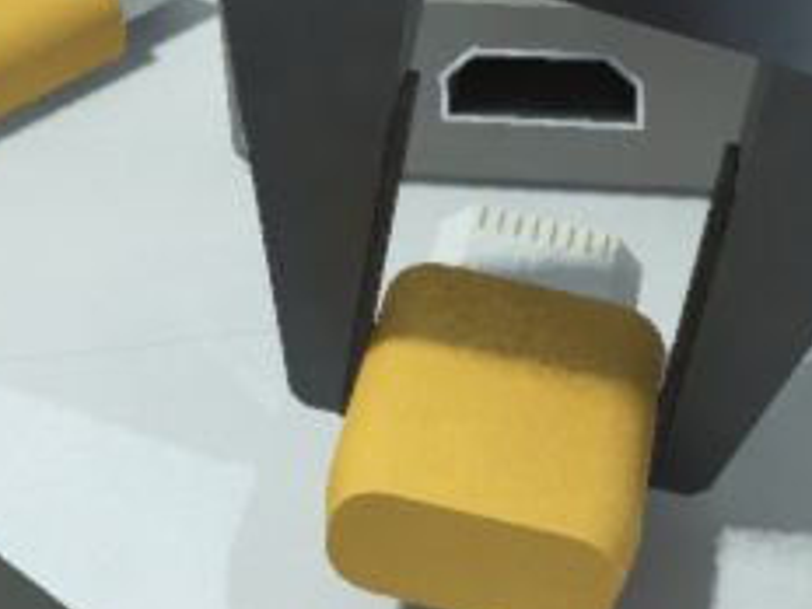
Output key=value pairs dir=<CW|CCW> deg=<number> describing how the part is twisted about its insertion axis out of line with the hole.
dir=CW deg=12
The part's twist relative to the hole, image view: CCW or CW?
CW
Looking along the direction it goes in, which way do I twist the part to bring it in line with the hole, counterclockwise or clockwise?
Twist it 12° counterclockwise.
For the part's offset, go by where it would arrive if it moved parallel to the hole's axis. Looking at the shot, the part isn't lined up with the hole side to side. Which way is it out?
Right
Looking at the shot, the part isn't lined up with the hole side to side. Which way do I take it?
Left
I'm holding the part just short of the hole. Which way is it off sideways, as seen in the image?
Right.
